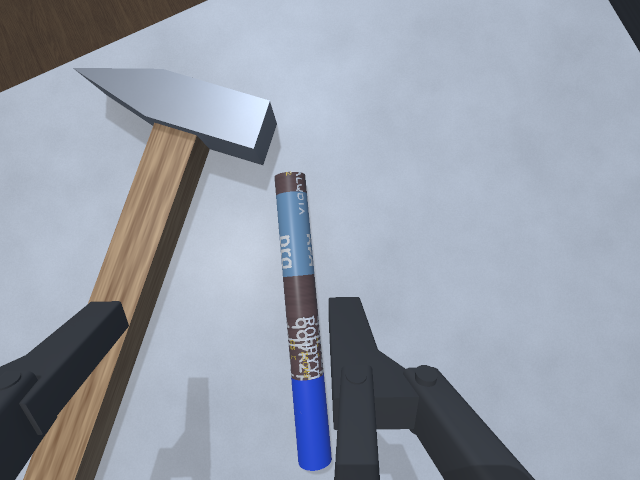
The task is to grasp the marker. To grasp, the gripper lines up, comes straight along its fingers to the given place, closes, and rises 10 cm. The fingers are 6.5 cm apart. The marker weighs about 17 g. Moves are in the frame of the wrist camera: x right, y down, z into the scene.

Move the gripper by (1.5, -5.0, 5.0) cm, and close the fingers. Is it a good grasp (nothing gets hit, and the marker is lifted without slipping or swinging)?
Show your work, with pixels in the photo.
Open fingertips: (220, 183) and (357, 181)
Their height above the table: 2.2 cm
Way in: clear.
Between the pads: nothing. They close 0.3 cm short of it.
Answer: No
